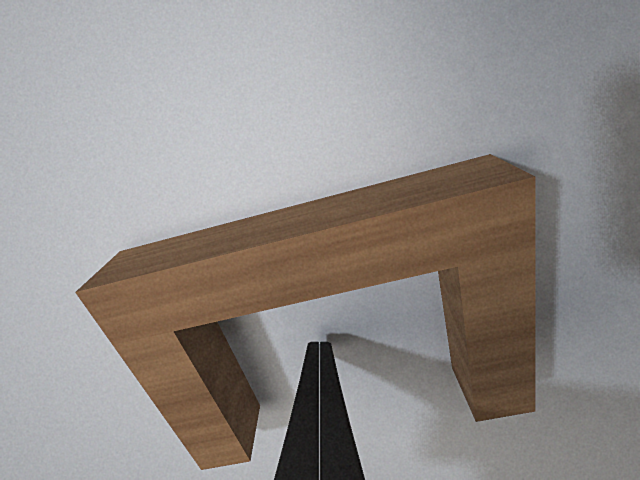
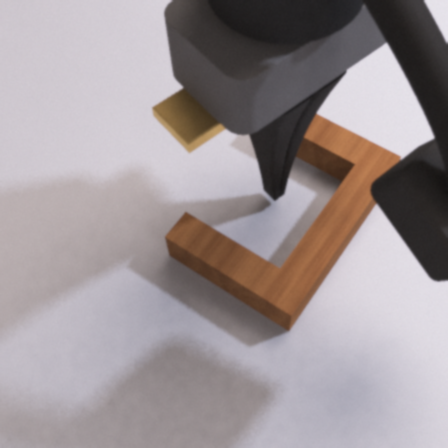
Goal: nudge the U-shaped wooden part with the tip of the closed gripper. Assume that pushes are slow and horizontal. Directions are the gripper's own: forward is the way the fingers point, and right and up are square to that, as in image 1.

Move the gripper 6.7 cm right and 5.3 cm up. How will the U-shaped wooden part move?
It slides, and turns counterclockwise by about 15° (seen from above).

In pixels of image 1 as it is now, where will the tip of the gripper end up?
(605, 183)

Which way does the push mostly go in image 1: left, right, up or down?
right

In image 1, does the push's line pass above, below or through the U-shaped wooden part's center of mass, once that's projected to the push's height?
Below it

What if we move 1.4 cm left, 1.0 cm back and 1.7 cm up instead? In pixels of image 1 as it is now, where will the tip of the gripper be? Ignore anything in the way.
(265, 327)
